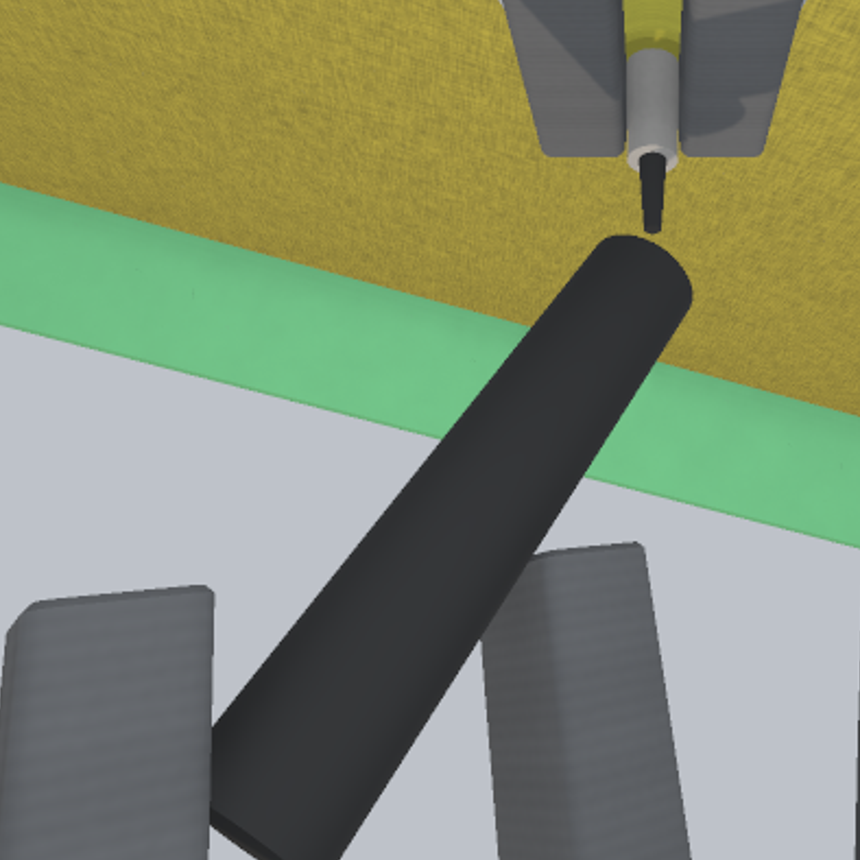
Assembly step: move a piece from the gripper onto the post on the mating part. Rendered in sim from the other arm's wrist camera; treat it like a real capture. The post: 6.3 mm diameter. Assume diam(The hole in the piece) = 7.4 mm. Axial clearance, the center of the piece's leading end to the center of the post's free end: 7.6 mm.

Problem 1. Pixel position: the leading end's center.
(642, 277)
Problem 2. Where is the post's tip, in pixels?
(652, 229)
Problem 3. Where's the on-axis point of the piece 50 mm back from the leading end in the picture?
(291, 769)
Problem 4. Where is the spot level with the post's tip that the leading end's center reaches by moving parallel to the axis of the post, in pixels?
(643, 212)
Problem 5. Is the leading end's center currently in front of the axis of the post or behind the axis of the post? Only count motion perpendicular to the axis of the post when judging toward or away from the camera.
In front
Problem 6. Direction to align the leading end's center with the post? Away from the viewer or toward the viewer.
Away
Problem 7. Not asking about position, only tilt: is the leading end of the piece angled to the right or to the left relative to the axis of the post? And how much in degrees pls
Right, 26 degrees
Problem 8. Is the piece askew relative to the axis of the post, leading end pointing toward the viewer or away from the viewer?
Away
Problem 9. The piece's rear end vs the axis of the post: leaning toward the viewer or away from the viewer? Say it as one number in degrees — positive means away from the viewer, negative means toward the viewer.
-19
